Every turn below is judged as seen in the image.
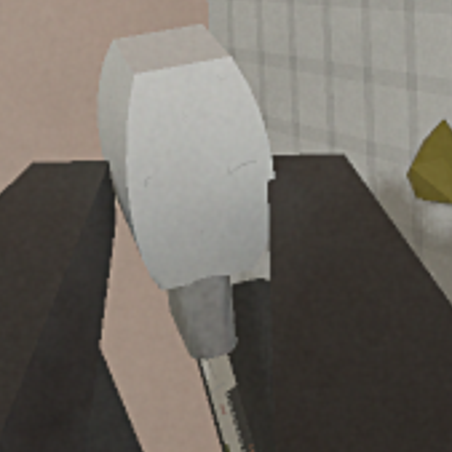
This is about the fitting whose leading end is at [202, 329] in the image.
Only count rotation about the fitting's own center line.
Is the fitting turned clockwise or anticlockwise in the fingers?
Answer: anticlockwise
